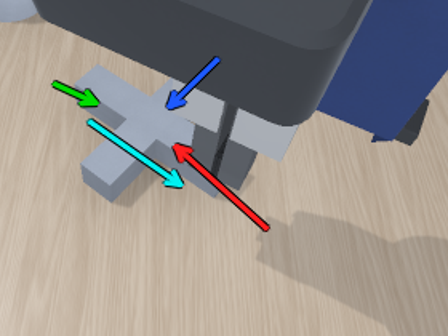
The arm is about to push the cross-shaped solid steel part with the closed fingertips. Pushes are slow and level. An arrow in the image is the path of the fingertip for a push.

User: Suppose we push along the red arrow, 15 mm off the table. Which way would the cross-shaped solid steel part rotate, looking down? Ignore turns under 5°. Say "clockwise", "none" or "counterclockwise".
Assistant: none
